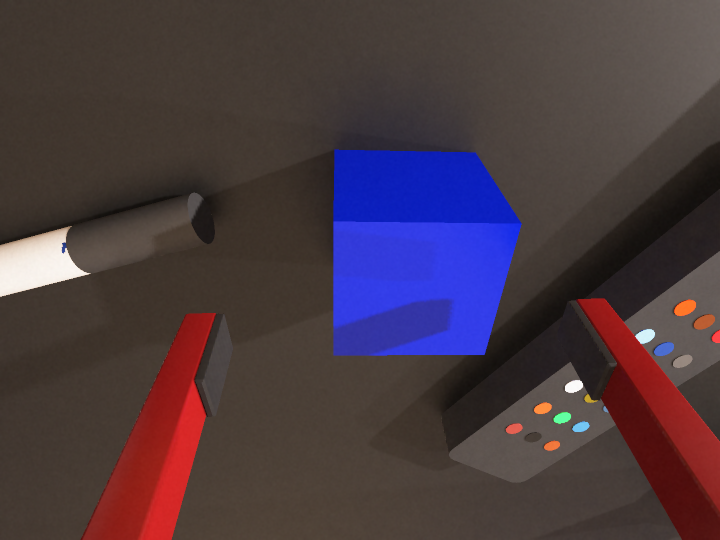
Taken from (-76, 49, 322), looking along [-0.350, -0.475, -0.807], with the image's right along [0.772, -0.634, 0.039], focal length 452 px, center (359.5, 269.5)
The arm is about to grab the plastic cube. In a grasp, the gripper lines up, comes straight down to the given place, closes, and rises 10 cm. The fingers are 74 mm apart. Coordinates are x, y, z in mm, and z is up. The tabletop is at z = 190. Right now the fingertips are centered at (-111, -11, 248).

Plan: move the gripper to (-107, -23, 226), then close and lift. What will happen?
It's held firmly, and lifts cleanly.

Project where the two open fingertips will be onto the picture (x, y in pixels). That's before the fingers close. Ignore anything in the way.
(289, 287) and (561, 278)
